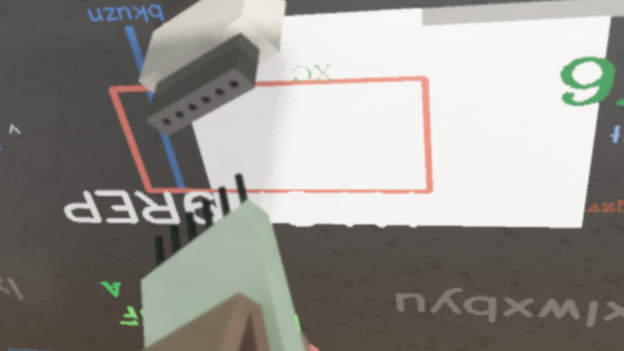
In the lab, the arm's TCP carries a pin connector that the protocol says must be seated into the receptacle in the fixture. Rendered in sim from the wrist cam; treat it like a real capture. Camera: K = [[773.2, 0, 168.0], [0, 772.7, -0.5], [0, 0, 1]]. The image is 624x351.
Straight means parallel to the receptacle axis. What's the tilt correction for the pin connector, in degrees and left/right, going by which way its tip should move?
14° right
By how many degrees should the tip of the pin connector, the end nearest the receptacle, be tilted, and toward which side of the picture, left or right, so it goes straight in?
14° to the right
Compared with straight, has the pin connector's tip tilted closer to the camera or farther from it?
Farther from the camera.
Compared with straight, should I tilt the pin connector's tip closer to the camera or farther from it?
Closer to the camera.
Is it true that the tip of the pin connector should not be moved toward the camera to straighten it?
No
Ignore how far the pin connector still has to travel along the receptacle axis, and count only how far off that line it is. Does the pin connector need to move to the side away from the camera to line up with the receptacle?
Yes
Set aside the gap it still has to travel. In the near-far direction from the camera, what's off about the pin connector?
It's too near the camera.
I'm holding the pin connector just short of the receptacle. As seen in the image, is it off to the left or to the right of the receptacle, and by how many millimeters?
To the right, 3 mm
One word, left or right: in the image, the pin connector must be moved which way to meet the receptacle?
left
